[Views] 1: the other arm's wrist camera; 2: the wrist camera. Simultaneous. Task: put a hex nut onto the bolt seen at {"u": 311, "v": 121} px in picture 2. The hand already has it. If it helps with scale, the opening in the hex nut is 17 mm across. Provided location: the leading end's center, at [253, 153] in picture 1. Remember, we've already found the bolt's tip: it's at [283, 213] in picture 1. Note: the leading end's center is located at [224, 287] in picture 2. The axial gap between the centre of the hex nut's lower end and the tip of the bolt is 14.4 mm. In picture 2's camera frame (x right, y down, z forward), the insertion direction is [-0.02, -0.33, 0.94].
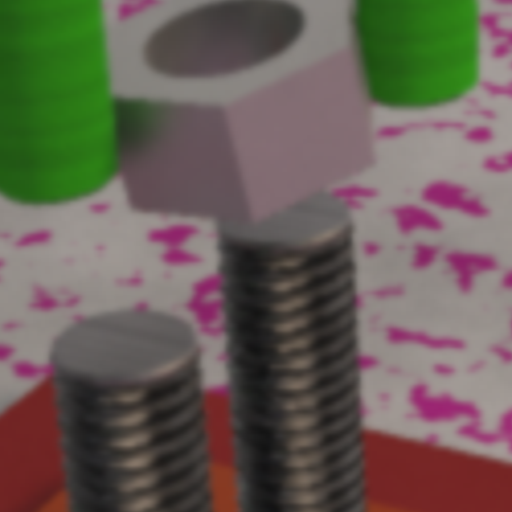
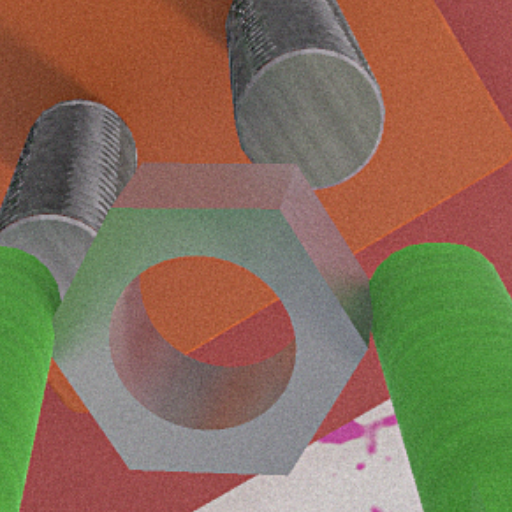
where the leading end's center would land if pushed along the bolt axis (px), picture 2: [221, 236]
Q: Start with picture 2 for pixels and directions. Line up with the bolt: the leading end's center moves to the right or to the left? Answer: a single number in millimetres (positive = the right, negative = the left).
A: +11
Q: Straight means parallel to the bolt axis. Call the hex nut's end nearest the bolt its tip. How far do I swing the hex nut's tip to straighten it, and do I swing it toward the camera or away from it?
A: 1.7°, toward the camera
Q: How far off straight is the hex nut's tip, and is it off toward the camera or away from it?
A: 1.7°, away from the camera
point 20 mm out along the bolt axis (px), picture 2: [328, 180]
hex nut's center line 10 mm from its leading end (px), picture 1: [231, 68]
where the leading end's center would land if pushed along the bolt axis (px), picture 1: [261, 277]
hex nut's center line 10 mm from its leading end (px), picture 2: [208, 328]
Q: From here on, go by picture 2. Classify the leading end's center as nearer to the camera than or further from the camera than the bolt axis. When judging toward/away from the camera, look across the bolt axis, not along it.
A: further
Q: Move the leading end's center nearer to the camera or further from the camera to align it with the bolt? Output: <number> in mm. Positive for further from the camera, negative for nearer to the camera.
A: -11
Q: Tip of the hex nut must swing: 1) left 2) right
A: 1
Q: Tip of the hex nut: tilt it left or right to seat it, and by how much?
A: Left by 9.9°
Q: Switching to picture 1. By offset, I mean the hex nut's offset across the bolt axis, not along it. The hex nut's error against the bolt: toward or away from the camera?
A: Toward
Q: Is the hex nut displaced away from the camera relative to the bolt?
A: No
